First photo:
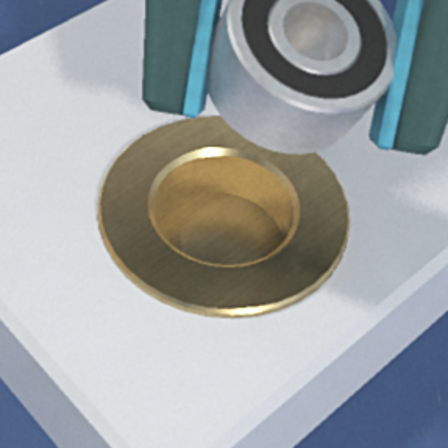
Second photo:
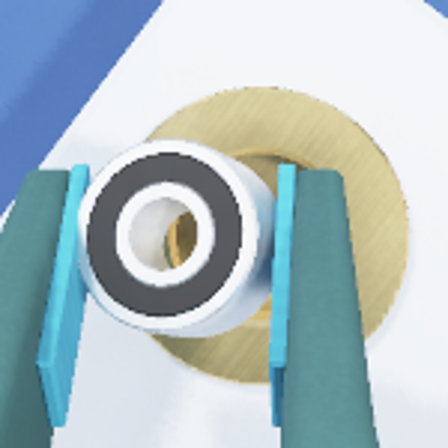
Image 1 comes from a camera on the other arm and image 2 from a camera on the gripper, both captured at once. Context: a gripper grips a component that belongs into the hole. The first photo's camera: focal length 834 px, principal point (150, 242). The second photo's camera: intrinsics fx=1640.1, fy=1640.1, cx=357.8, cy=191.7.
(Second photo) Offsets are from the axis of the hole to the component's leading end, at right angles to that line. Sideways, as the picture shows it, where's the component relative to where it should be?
Too far left
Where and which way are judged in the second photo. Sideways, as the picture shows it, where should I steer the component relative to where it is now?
Further right
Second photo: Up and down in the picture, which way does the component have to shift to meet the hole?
Down
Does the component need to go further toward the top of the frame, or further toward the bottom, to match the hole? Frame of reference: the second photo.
Further toward the bottom
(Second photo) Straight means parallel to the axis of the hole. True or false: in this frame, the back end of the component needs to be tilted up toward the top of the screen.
False
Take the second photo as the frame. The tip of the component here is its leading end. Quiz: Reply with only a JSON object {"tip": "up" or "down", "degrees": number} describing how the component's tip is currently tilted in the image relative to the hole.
{"tip": "down", "degrees": 11.6}
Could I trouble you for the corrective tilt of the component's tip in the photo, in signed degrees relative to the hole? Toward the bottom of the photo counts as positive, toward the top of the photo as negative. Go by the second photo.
-11.6°
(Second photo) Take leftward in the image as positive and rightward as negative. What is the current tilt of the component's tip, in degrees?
-14.3°
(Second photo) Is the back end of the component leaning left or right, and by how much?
Left, 14.3°
